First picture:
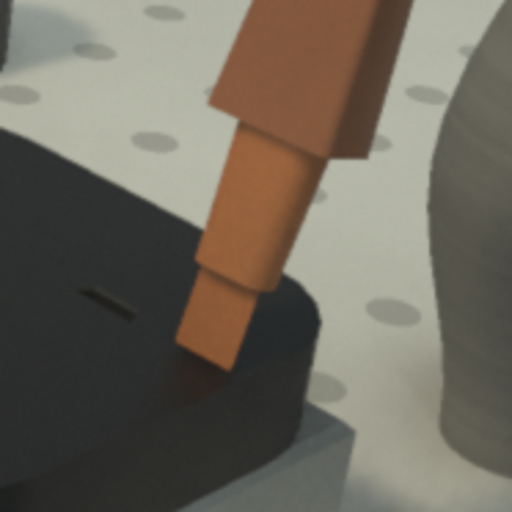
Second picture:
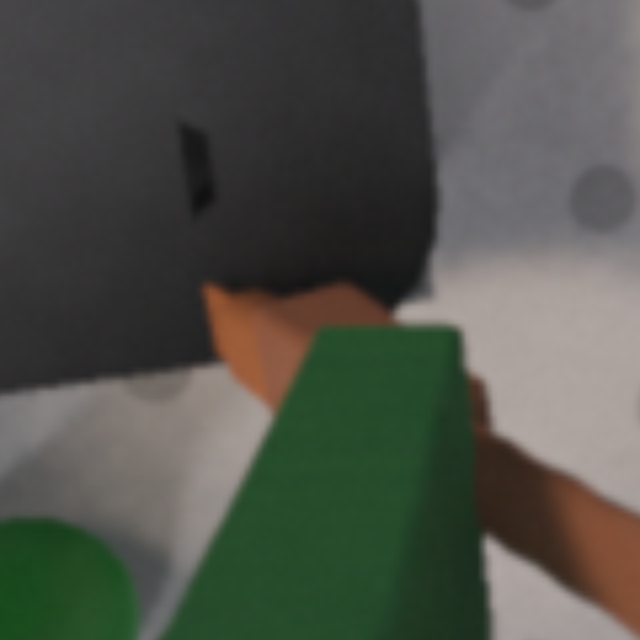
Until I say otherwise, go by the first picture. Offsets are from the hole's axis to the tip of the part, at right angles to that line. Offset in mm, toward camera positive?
7.0 mm
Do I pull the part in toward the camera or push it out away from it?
Push it out away from the camera, 7.0 mm.
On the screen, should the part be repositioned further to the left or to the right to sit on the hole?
It should be repositioned further to the left.
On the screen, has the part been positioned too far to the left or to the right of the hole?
It has been positioned too far to the right.
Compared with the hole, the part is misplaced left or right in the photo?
Right
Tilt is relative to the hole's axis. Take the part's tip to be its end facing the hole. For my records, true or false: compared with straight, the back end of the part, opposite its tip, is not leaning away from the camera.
False
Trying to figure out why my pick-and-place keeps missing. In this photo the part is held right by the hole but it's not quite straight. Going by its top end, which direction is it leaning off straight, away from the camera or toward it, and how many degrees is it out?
Away from the camera, 13°
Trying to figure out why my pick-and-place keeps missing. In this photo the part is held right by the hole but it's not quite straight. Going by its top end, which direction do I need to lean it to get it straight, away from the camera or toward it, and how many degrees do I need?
Toward the camera, 13°
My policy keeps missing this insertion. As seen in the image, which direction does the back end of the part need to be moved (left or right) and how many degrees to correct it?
Left, 10 degrees
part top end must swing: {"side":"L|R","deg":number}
{"side":"L","deg":10}
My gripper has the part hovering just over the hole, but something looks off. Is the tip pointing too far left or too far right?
Too far left.
